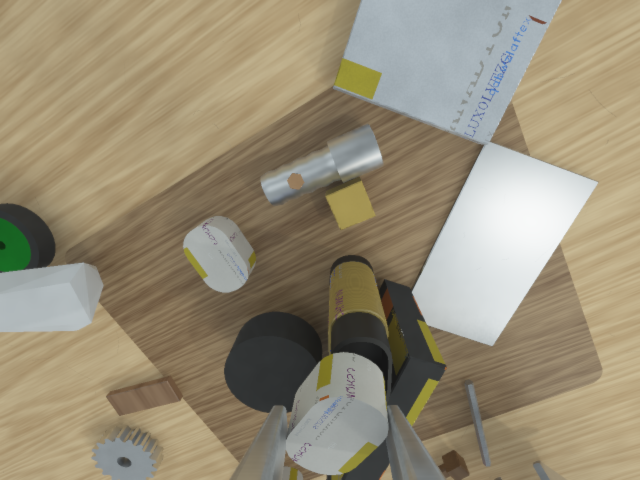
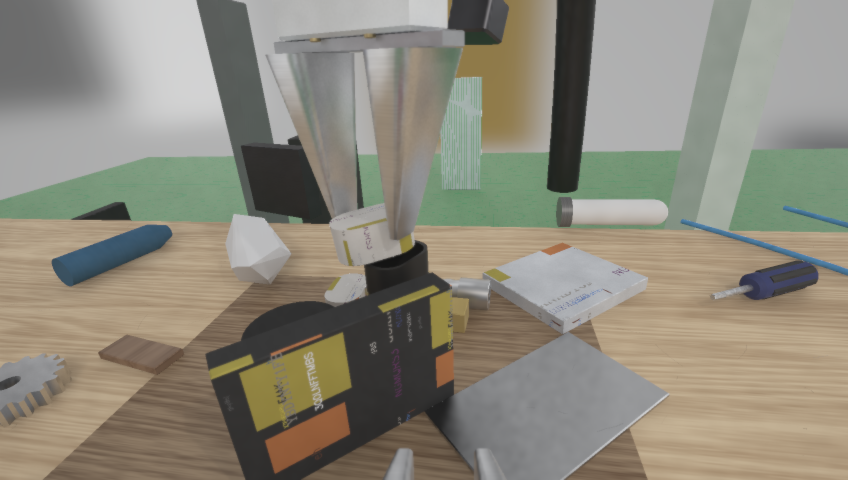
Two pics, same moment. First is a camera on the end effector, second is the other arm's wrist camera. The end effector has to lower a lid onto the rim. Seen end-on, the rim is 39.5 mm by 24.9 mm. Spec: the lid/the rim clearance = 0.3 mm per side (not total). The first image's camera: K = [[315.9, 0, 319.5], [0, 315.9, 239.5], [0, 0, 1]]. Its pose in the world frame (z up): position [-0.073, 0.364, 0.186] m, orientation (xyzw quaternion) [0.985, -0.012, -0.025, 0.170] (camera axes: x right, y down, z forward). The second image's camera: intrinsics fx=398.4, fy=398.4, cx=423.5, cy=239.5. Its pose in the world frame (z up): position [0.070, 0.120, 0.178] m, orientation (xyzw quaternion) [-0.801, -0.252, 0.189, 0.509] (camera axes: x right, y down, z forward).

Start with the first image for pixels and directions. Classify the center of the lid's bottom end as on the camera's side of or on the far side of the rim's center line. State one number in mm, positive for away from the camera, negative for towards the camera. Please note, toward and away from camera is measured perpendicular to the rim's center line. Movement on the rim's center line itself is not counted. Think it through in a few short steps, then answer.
The first image: leading end at [338, 390], rim at [361, 377]
The second image: leading end at [376, 249], rim at [396, 253]
Let g be the gap along the axis, d the offset away from the first image's camera, and s the offset to the right in the first image
s ≈ -9.8 mm
In the first image it looks 4.5 mm out along the axis: 0.68 g + 0.73 d + 0.04 s = 4.5
In the second image it looks 3.0 mm out along the axis: 0.9 g - 0.34 d - 0.28 s = 3.0
Solving: g = 2.1 mm, d = 4.8 mm
Answer: 4.8

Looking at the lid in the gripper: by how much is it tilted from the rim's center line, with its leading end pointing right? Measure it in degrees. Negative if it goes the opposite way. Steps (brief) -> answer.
Leading end at [338, 390]
20 mm back along its center line: [334, 437]
If it were straight, that would be at [338, 435]
The difference has a component of 4.0 px left
At about 2.82 px/mm, that's 4.0 / 2.82 = 1.4 mm
Its tail end leans asin(1.4 / 20) = 4° that way, so its leading end points right
Answer: 4

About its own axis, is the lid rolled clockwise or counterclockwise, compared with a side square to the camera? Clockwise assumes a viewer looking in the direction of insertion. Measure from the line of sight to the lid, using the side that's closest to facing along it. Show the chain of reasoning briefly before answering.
Across its leading end, its midline runs from [308, 375] to [367, 405]
Square to the camera, that would run from [304, 386] to [372, 394]
So it's rolled about 28° clockwise
Answer: Clockwise

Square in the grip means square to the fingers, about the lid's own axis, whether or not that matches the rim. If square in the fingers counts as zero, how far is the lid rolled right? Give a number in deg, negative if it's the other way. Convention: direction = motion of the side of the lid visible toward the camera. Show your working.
Across its leading end, its midline runs from [308, 375] to [367, 405]
Square in the fingers, that would run from [304, 388] to [372, 393]
So it's rolled about 31° right
Answer: 31

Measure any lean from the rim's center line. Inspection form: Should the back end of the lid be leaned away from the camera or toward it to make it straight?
The back end should be leaned 3° toward the camera.

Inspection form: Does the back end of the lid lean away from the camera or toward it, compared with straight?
The back end leans 3° away from the camera.

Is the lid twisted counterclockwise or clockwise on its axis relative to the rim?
Clockwise

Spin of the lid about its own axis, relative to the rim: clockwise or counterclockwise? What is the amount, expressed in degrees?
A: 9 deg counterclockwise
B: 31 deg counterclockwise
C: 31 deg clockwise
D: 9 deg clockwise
C

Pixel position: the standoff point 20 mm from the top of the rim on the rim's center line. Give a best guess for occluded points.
[365, 419]

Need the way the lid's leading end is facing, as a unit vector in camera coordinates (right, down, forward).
[0.11, -0.39, 0.91]

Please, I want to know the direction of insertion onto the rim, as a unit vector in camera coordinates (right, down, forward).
[0.04, -0.33, 0.94]

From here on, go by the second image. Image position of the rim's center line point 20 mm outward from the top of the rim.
[393, 219]

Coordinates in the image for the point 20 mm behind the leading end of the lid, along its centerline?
[369, 216]

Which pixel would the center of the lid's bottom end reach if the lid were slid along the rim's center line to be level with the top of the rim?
[377, 253]

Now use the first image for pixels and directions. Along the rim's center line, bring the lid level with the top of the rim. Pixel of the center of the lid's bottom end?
[338, 386]
